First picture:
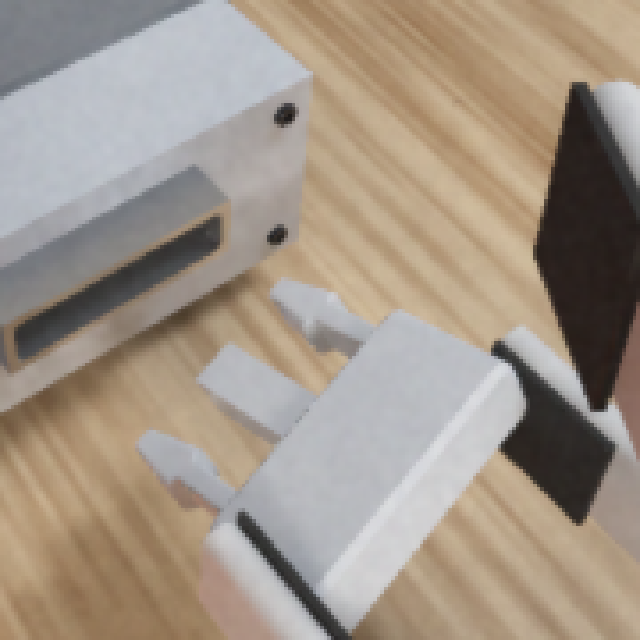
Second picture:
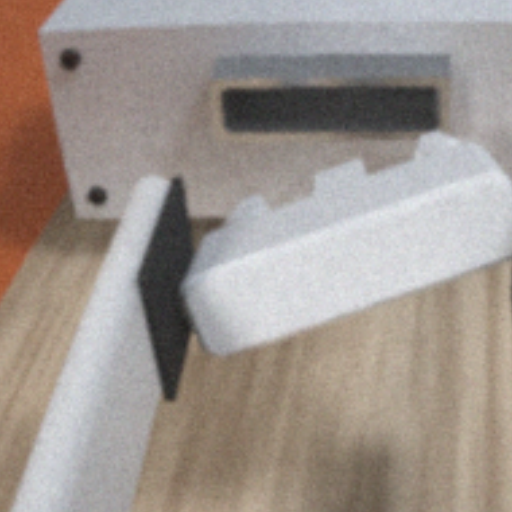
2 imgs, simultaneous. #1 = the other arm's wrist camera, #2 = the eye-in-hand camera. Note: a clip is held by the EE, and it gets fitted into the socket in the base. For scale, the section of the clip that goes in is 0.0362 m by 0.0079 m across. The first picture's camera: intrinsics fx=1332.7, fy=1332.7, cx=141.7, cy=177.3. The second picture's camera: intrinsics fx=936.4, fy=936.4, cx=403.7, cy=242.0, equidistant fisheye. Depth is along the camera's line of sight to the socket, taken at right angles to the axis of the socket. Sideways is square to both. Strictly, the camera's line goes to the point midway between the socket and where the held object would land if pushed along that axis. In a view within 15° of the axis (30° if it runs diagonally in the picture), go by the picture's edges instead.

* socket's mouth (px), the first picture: [122, 286]
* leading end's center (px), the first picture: [221, 375]
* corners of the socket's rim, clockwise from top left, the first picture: [12, 328], [222, 211], [221, 248], [18, 364]
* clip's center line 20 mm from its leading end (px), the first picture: [317, 436]
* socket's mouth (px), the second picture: [330, 109]
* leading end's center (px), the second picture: [347, 189]
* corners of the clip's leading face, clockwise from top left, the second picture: [238, 201], [440, 129], [456, 177], [256, 248]
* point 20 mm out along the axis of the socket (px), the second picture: [321, 172]
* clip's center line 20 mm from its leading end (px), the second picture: [349, 224]
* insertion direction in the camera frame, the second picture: [0.00, -0.59, 0.81]
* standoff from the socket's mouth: 20 mm
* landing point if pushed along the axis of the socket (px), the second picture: [352, 126]
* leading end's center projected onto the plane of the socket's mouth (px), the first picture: [143, 287]
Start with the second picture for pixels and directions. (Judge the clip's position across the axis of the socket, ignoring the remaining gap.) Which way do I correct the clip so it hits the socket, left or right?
left
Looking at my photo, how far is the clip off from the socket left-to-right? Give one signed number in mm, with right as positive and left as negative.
+4 mm
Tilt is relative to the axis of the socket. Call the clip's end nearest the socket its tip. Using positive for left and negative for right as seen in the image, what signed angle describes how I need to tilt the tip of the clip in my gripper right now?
-2°
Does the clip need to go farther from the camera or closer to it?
Closer to the camera, by 3 mm.
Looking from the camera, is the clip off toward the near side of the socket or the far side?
Far side
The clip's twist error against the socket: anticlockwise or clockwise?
The twist error is anticlockwise.
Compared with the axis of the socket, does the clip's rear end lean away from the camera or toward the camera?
toward
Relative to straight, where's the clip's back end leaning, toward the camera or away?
It's leaning toward the camera.
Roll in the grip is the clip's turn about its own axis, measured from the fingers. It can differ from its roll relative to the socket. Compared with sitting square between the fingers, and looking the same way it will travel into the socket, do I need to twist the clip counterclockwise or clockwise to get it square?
clockwise
